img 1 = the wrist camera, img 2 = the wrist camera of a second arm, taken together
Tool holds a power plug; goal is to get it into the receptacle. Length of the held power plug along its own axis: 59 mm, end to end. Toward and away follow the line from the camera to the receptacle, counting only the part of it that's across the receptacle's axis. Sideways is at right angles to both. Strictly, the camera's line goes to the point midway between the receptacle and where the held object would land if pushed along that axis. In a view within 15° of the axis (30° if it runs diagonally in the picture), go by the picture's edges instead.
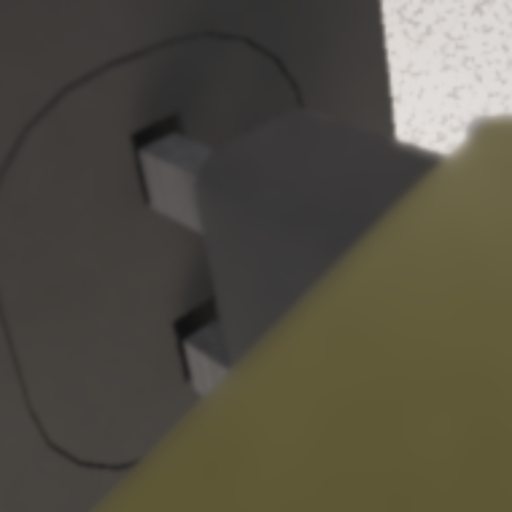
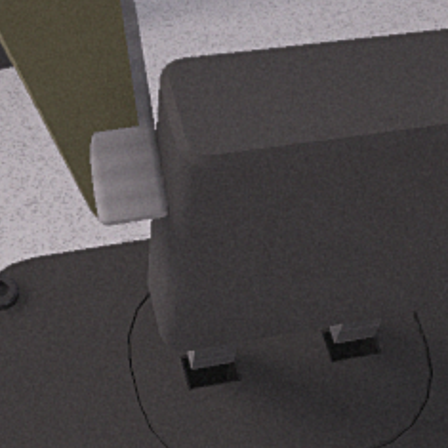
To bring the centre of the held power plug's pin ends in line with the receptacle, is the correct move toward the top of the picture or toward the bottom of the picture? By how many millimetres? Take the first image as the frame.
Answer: 1.1 mm up
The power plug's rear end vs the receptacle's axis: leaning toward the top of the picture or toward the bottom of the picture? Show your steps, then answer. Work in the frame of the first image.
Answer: Tip at (182, 264)
10 mm back along its center line: (242, 299)
If it were straight, that would be at (240, 302)
The difference has a component of 3.8 px toward the top of the picture
At about 11.31 px/mm, that's 3.8 / 11.31 = 0.3 mm
Its rear end leans asin(0.3 / 10) = 2° that way, so its tip points toward the bottom of the picture
Final answer: up
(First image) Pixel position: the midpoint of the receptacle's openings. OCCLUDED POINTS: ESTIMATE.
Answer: (183, 252)
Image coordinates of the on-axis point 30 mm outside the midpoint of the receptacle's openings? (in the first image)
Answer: (384, 379)
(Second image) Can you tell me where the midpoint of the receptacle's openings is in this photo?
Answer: (282, 354)
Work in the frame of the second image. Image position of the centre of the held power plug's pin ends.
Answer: (280, 342)
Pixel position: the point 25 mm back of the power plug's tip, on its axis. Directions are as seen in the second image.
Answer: (307, 257)
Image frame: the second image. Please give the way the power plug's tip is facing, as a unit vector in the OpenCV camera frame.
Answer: [-0.16, 0.39, 0.91]
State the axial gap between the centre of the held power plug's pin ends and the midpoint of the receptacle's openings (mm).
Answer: 1.8
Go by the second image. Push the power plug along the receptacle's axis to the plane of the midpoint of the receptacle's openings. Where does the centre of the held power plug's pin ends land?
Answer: (279, 347)
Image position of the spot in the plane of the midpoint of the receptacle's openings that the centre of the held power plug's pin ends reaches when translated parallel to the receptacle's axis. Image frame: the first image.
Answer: (173, 258)
